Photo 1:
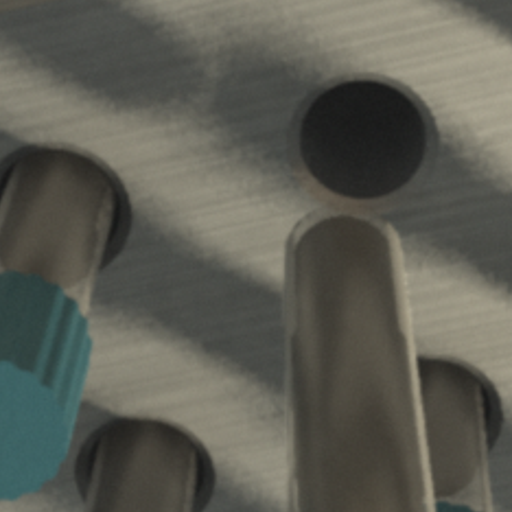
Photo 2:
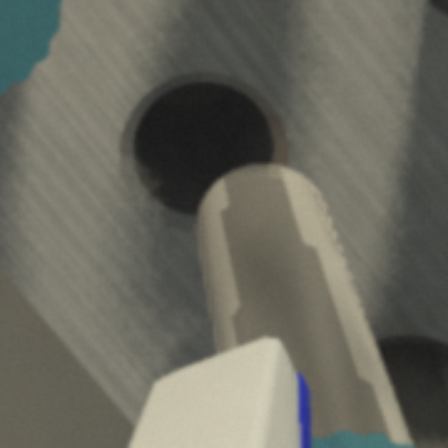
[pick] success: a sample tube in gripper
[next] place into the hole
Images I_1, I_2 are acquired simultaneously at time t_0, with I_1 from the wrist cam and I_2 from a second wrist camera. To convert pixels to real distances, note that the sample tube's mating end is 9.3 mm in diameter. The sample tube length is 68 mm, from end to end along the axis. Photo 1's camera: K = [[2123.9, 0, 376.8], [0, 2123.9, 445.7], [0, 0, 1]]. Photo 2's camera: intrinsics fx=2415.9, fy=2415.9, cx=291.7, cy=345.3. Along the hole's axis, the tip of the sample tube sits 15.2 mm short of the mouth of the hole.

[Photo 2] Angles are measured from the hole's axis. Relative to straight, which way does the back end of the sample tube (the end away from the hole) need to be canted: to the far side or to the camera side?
Far side

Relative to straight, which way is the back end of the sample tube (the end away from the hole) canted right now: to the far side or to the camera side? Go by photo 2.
Camera side

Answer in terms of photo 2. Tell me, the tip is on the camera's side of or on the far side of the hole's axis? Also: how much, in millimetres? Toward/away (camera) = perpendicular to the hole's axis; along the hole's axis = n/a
1 mm to the far side

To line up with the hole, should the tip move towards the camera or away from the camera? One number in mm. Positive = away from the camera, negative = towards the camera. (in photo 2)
-1
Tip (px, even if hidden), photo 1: (342, 252)
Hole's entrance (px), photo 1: (362, 145)
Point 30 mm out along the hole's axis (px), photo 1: (360, 303)
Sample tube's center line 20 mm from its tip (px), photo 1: (351, 379)
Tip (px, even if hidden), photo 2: (261, 224)
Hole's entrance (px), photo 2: (204, 154)
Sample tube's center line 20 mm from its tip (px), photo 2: (286, 317)
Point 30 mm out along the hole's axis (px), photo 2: (228, 299)
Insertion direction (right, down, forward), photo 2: [-0.09, -0.38, 0.92]
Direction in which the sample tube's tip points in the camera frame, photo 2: [-0.09, -0.33, 0.94]
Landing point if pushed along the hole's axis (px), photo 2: (246, 156)
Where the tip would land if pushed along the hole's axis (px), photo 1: (344, 176)
